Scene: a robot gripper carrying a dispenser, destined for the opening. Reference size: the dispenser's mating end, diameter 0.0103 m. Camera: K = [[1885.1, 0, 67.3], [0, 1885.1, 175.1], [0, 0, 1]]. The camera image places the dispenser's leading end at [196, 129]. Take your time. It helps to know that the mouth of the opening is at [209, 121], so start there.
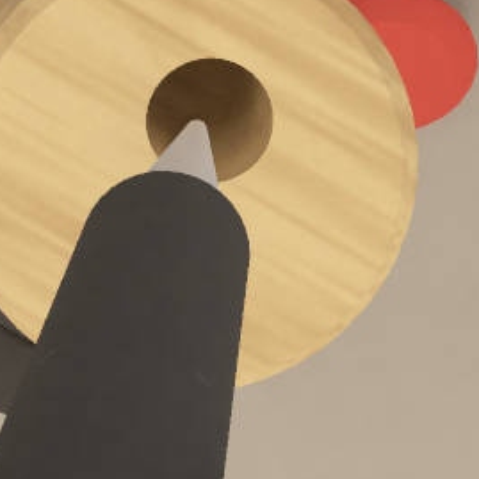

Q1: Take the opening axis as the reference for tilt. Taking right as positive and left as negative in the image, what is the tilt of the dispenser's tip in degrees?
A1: 7°
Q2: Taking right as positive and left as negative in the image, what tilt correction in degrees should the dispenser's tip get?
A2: -7°
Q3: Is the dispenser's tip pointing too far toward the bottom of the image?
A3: No
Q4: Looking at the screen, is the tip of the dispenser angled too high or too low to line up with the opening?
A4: Too high
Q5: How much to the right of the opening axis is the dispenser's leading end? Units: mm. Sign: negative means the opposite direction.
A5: -1.5
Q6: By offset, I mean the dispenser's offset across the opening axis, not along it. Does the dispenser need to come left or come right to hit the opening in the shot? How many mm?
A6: Right, 1.5 mm
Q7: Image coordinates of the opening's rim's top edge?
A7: [210, 58]
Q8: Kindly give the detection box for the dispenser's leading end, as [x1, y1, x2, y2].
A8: [186, 119, 206, 139]
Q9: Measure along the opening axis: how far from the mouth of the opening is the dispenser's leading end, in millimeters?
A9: Unclear from nearly end-on: about 0 to 12 mm. A look from the side would help.
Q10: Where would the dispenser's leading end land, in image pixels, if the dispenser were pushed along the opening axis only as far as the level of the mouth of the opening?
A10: [194, 124]
